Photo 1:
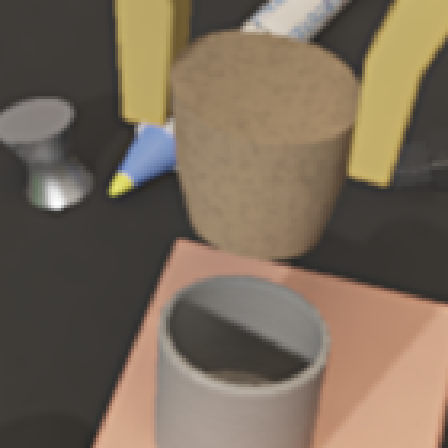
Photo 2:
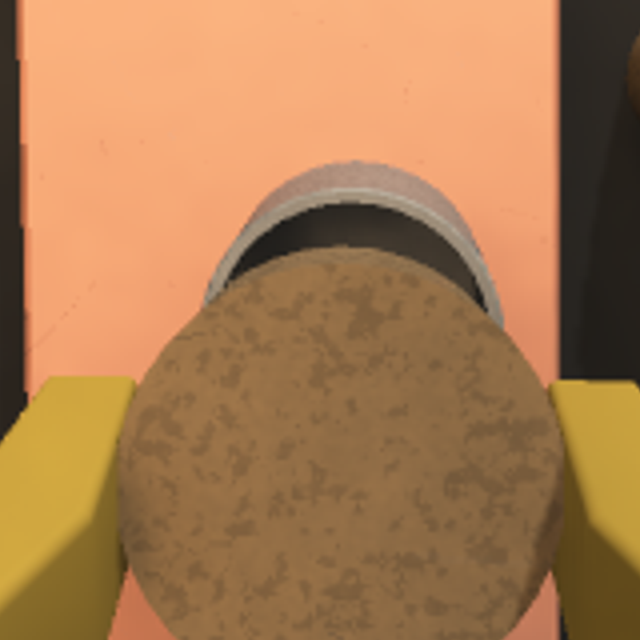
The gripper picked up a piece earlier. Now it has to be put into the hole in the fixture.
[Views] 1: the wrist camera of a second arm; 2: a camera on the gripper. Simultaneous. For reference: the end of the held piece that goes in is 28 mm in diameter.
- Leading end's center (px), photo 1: [257, 216]
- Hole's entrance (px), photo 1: [245, 330]
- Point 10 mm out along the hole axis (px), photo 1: [250, 291]
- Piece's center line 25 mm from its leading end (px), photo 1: [267, 90]
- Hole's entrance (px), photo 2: [351, 341]
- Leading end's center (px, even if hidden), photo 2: [342, 390]
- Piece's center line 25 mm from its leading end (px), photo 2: [341, 483]
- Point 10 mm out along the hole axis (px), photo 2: [349, 363]
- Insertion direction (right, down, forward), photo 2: [0.02, -0.07, 1.00]
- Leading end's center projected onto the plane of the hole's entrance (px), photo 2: [350, 319]
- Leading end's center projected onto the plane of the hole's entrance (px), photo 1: [243, 339]

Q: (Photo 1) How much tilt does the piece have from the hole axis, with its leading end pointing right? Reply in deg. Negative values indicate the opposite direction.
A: 1.4

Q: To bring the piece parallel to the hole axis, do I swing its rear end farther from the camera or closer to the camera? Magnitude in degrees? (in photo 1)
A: 0.0°

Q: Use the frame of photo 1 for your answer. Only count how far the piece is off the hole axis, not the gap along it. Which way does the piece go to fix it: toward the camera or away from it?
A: Away from the camera, 2.3 mm.

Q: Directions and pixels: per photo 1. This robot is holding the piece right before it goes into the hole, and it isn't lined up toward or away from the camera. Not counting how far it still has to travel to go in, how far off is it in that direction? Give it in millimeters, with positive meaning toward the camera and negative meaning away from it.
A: +2.3 mm

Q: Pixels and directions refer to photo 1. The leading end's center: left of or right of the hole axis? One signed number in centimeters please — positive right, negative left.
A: -0.02

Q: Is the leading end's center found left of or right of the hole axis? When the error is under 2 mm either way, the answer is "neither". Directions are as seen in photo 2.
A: neither

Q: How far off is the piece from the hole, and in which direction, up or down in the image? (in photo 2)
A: 2.3 mm up
